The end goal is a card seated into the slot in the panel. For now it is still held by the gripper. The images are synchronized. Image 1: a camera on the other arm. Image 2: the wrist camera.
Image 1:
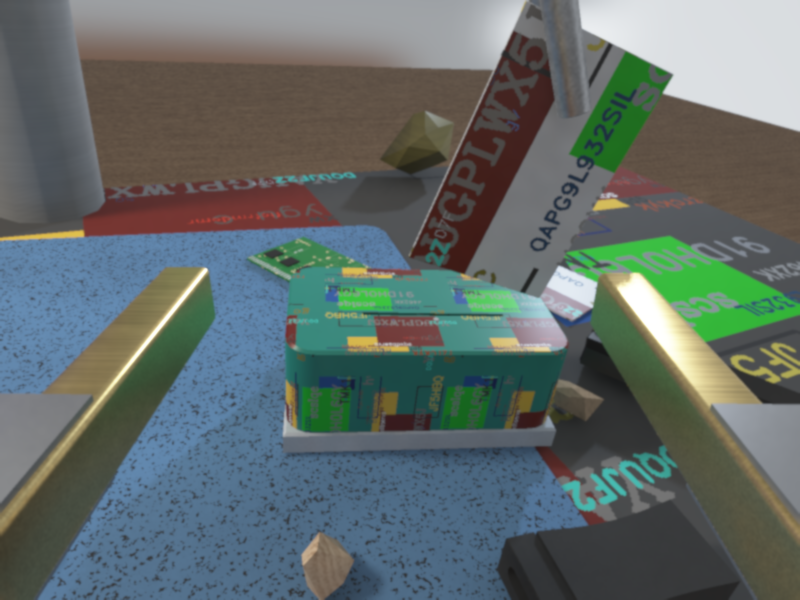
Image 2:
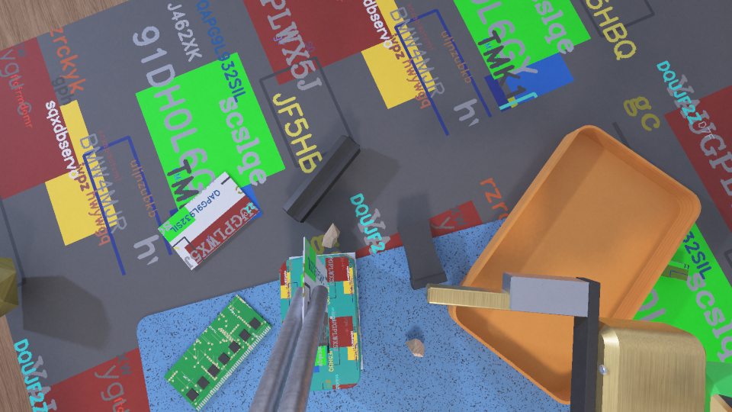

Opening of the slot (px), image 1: [434, 314]
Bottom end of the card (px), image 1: [476, 278]
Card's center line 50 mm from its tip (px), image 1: [543, 151]
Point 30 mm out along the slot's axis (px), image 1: [444, 243]
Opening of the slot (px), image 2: [326, 317]
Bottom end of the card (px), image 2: [327, 306]
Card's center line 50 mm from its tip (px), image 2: [315, 297]
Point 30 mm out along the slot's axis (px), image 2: [321, 328]
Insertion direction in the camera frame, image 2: [0.01, 0.11, 0.99]
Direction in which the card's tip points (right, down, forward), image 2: [0.02, 0.40, 0.92]
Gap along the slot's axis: 0.018 m
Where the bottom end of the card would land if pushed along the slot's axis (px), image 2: [330, 301]
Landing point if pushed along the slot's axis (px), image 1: [468, 320]
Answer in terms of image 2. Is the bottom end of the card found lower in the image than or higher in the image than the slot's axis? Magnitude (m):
Higher, 0.013 m
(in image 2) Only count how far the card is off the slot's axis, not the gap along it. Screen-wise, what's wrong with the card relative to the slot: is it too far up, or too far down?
It's too far up on the screen.
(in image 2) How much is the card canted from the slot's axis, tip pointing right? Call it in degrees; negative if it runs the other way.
+1
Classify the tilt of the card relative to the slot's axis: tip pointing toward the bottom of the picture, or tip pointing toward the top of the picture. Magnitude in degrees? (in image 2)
Down, 17°
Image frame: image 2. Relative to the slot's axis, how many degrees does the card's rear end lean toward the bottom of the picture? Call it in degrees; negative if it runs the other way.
-17
